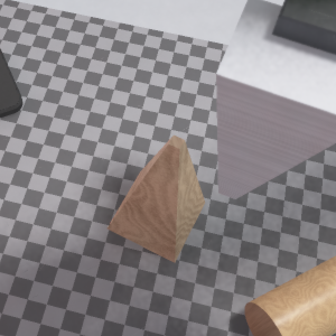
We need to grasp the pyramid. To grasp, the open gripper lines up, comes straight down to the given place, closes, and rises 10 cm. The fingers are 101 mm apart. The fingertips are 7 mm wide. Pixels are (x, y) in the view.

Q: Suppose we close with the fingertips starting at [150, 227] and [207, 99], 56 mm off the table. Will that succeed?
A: Yes.
